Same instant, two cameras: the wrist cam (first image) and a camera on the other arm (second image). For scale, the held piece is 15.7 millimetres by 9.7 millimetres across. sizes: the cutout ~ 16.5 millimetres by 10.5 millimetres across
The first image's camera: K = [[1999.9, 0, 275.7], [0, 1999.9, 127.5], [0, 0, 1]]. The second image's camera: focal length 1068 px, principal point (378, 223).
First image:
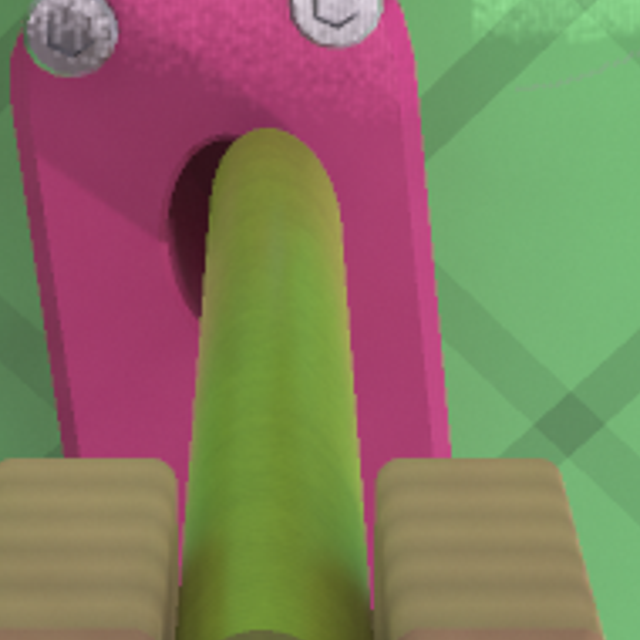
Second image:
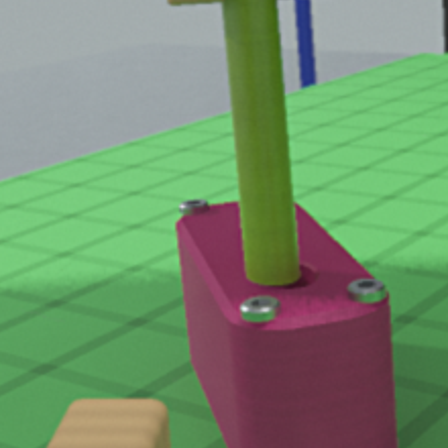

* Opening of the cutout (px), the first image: (236, 245)
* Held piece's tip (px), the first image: (276, 225)
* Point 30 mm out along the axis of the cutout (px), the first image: (232, 404)
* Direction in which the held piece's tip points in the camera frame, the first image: [0.00, -0.34, 0.94]
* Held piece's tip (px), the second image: (273, 274)
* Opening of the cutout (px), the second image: (287, 273)
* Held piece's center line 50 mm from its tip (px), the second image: (249, 5)
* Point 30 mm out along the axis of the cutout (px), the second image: (274, 119)
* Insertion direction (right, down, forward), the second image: [0.05, 0.95, 0.30]
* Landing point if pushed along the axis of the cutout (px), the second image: (273, 278)
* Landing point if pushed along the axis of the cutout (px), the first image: (276, 222)
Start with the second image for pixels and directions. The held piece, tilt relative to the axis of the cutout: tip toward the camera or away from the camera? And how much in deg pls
Toward, 5 degrees
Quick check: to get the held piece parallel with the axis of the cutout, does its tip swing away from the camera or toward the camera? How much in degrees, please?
Away, 5 degrees
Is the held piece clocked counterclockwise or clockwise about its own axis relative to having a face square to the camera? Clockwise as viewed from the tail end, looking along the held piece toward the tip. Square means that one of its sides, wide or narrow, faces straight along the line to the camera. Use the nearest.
Counterclockwise
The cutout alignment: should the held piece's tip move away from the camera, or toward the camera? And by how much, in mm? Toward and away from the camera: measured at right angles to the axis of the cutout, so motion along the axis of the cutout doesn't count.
Away, 2.1 mm
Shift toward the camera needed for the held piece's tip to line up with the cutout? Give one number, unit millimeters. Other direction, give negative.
-2.1
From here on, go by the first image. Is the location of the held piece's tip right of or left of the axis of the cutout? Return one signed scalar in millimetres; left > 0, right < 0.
-3.0
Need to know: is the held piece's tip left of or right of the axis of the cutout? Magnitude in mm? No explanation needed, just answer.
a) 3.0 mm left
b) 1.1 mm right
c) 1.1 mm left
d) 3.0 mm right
d
